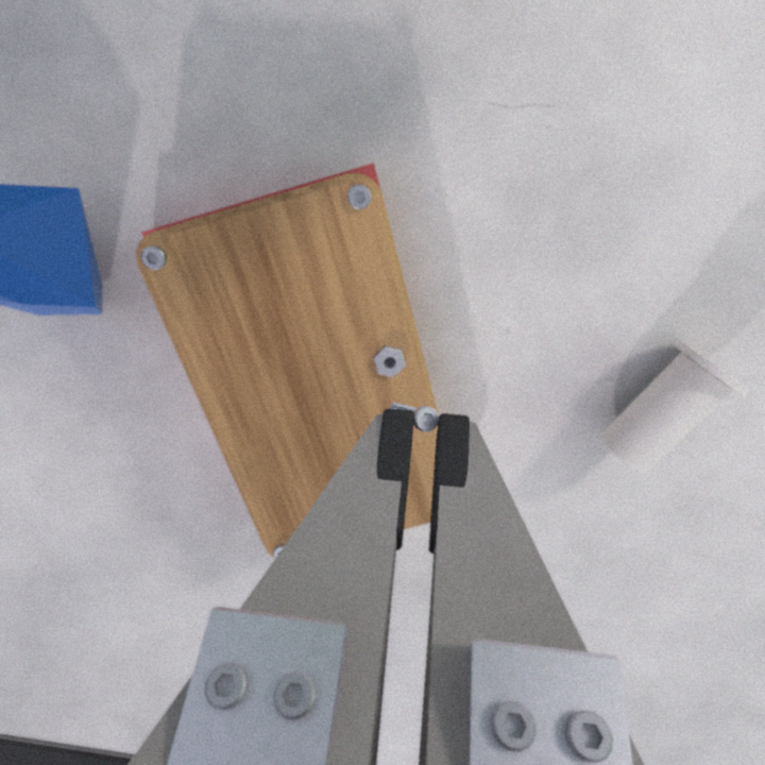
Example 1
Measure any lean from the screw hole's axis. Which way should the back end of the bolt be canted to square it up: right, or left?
It should be canted left.
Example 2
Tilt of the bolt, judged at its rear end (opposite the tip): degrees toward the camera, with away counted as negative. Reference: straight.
16°
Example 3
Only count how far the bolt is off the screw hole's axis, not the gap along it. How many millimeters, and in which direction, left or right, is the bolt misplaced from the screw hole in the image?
1 mm, left
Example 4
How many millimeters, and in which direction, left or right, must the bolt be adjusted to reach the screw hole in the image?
1 mm, right
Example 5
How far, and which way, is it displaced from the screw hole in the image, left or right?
1 mm left
